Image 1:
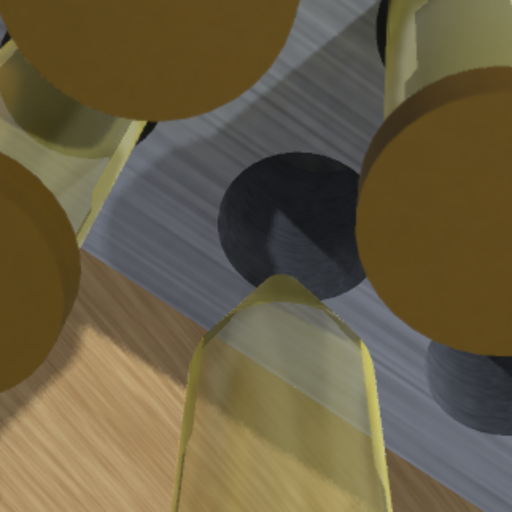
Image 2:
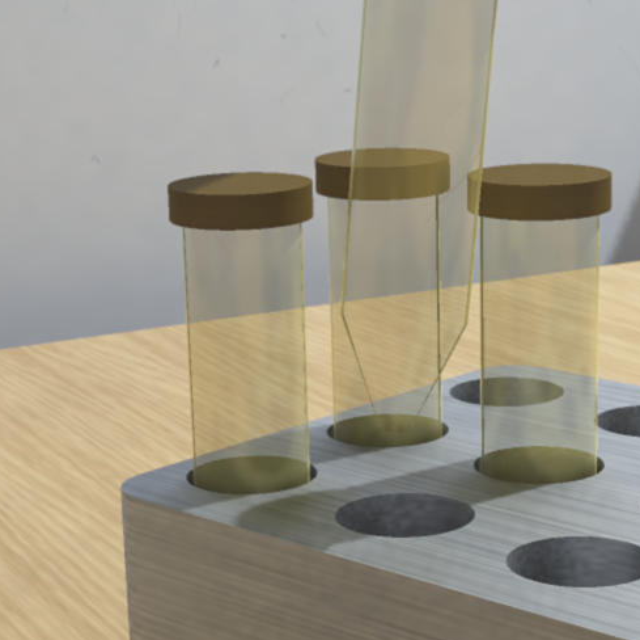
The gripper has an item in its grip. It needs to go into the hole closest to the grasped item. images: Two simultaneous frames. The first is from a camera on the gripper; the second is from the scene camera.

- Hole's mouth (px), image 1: (301, 228)
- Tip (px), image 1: (281, 291)
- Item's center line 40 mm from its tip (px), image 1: (281, 479)
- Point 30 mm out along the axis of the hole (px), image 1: (283, 334)
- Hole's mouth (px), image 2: (404, 514)
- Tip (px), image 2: (395, 427)
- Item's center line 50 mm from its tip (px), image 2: (416, 170)
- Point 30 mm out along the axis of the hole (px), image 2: (402, 366)
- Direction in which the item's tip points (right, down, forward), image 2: [-0.07, 0.96, 0.28]
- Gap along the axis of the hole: 17.9 mm
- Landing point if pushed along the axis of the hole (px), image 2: (396, 515)
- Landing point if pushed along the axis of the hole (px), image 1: (292, 232)

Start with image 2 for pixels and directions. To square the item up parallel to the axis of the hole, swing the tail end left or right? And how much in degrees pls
Left, 6 deg

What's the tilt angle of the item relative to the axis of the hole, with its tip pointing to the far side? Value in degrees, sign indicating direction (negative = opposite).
0

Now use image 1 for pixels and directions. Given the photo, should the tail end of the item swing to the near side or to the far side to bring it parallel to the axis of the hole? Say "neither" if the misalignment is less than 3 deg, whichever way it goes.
neither

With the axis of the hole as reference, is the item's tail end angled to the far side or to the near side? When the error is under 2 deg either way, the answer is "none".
none
